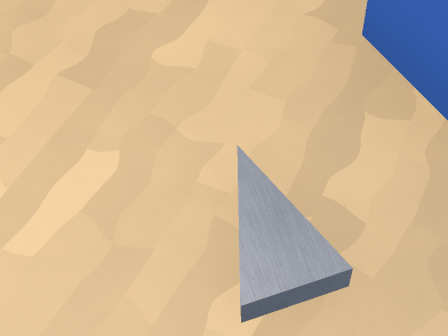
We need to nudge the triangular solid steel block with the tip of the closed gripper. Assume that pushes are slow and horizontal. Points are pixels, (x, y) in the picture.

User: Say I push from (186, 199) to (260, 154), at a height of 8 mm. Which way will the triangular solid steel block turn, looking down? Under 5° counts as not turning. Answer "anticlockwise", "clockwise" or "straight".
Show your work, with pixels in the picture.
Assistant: In the picture, it goes mostly right.
The center of mass is at (275, 244).
The push's line passes above the center of mass.
Pushing right, above the center of mass, turns it clockwise.
Answer: clockwise
